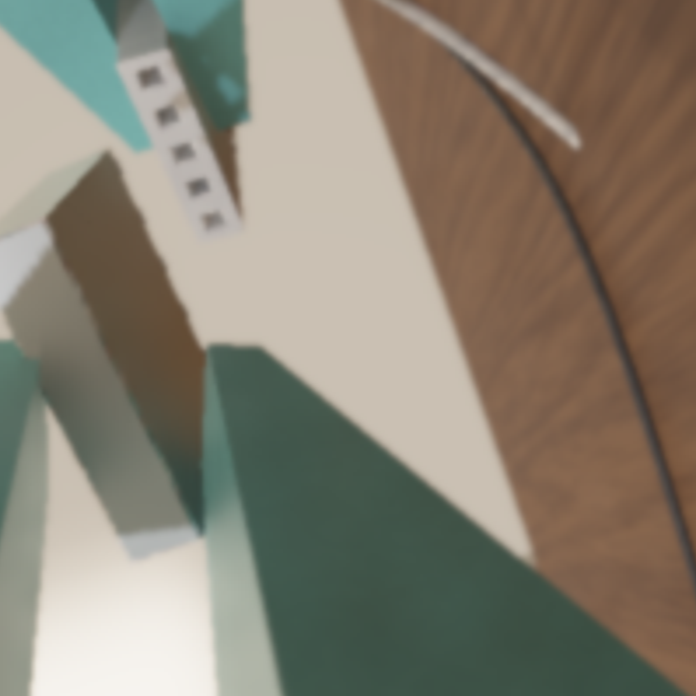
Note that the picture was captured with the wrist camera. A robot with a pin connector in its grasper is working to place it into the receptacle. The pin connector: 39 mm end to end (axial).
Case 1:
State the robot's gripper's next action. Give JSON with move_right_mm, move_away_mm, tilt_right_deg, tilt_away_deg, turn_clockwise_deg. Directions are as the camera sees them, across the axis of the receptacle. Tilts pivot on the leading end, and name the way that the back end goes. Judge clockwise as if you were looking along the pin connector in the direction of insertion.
{"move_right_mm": 3.1, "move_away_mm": 0.5, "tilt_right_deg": 7, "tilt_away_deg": 30, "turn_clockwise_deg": 7}
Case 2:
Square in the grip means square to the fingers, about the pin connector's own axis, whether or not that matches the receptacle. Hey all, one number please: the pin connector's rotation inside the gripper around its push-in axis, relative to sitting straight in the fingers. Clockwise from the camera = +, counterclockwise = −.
-26°
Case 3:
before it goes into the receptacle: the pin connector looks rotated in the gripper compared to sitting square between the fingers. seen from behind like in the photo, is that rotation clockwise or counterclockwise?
counterclockwise
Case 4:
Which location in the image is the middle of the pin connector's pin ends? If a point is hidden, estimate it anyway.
(158, 265)
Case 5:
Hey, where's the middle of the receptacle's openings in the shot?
(184, 153)
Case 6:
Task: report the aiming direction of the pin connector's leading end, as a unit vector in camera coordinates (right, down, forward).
[0.03, -0.42, 0.91]
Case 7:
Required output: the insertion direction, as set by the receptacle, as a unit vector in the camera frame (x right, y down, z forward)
[-0.08, -0.82, 0.57]
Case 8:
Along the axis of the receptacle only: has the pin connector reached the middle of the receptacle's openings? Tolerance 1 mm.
no
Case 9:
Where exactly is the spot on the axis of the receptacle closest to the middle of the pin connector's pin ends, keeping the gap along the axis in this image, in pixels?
(190, 267)
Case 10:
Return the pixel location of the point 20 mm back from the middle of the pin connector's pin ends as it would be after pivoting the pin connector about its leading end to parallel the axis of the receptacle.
(163, 423)
